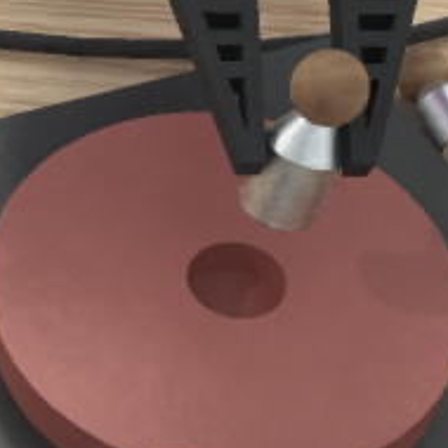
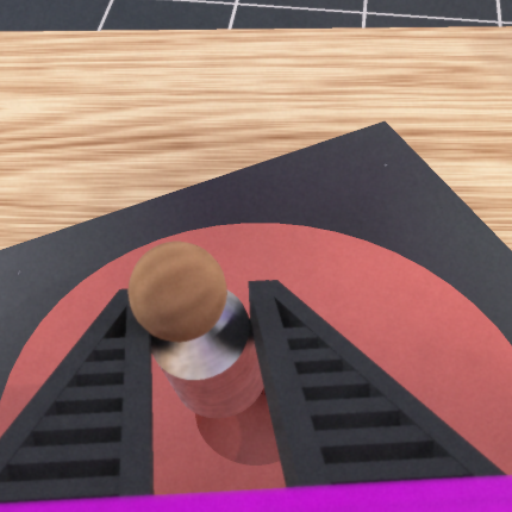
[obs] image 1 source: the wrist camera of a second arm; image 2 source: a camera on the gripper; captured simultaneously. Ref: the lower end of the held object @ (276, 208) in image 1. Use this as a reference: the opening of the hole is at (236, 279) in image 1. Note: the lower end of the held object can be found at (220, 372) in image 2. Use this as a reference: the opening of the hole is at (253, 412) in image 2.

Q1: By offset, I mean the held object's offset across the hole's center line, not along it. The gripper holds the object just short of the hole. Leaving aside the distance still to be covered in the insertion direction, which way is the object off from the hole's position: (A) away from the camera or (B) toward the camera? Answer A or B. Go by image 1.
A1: A

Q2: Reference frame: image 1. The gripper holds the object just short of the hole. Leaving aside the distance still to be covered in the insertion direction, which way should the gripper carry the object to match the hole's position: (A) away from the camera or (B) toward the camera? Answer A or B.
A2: B

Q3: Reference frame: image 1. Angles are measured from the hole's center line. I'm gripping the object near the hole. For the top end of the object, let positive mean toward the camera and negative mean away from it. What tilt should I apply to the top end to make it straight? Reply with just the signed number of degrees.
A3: 14

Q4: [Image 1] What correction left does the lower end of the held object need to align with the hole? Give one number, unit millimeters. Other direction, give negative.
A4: 4.4

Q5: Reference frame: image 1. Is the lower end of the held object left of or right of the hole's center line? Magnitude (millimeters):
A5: right, 4.4 mm

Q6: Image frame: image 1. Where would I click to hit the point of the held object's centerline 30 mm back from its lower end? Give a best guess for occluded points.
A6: (336, 72)

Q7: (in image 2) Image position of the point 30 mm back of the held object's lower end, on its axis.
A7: (171, 279)

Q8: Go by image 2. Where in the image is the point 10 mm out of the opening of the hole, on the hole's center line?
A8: (253, 376)

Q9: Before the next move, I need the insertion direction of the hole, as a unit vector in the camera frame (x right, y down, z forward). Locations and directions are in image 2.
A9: [0.06, 0.79, 0.61]

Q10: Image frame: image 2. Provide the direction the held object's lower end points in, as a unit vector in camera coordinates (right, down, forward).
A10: [0.28, 0.63, 0.73]

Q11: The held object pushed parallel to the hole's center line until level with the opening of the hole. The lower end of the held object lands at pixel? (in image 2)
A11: (221, 433)

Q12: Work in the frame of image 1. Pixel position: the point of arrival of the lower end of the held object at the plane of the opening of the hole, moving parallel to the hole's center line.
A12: (263, 266)

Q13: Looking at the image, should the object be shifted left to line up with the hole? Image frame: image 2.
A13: No

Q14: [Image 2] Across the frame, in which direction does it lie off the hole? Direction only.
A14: left

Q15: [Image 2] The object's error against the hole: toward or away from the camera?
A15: Toward
